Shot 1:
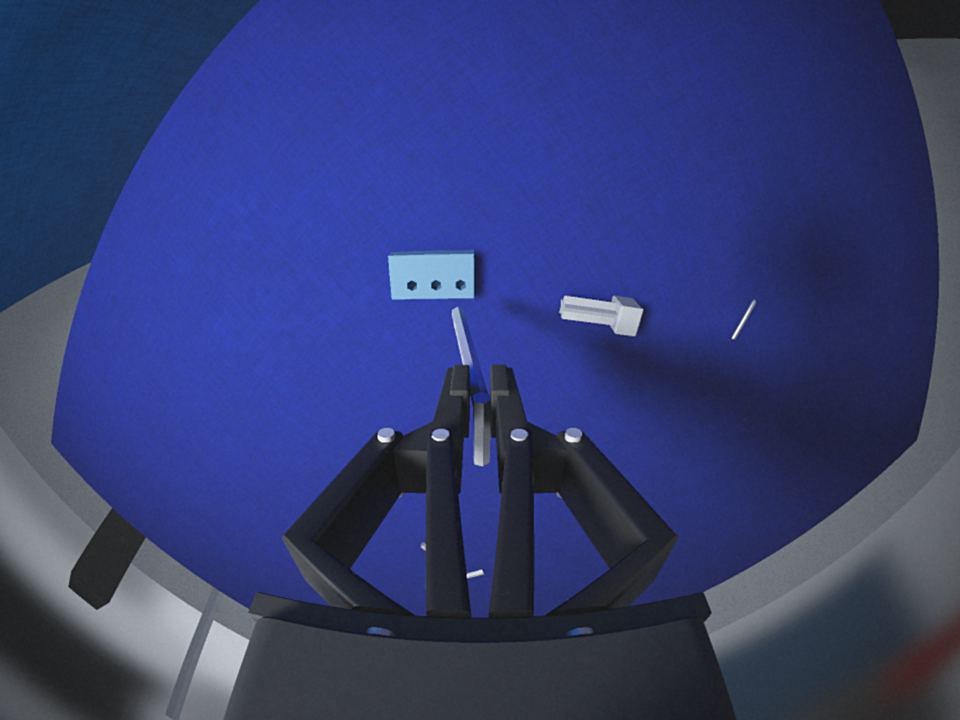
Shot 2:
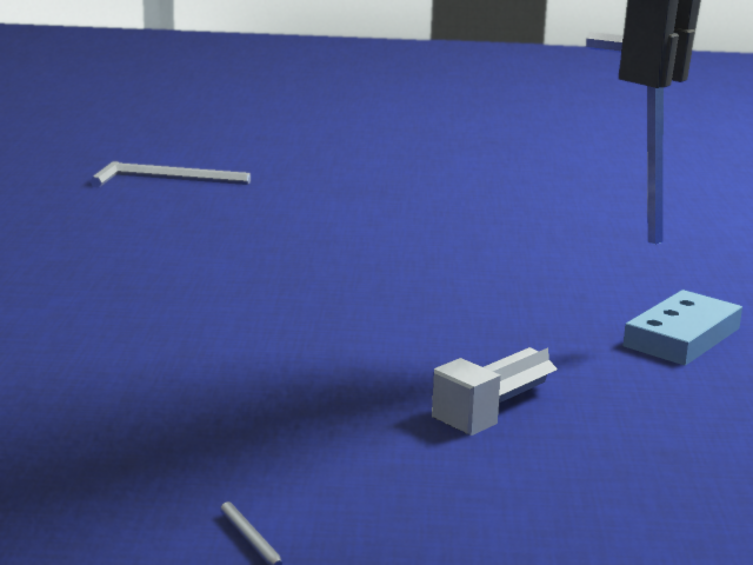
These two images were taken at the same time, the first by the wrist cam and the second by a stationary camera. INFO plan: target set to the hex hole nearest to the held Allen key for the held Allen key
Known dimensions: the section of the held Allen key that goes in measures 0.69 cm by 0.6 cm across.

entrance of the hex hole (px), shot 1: [460, 285]
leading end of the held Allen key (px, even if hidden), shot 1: [457, 312]
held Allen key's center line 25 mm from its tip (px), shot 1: [463, 334]
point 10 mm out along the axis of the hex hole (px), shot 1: [459, 290]
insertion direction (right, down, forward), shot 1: [0.00, -0.49, 0.87]
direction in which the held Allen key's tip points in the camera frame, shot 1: [-0.16, -0.52, 0.84]
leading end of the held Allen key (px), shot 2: [655, 240]
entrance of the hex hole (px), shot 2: [654, 322]
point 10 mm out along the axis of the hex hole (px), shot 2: [657, 300]
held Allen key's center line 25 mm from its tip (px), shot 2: [655, 183]
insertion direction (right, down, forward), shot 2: [-0.03, 0.93, 0.36]
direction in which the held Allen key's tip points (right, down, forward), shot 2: [0.09, 0.89, 0.44]
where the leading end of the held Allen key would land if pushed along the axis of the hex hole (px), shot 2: [646, 320]
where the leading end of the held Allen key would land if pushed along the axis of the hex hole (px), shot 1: [460, 290]
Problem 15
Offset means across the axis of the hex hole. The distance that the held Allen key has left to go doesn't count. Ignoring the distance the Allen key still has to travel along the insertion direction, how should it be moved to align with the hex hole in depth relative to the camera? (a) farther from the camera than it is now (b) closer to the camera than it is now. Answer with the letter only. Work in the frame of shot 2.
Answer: b
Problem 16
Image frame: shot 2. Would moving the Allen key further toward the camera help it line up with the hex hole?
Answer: Yes
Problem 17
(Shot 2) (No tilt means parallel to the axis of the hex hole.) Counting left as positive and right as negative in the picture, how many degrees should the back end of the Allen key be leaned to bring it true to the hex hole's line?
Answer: -6°
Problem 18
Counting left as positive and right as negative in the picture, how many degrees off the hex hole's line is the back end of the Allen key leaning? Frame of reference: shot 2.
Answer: 6°
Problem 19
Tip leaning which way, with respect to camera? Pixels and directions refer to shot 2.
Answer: Away from the camera.
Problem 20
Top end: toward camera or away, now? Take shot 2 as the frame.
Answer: toward
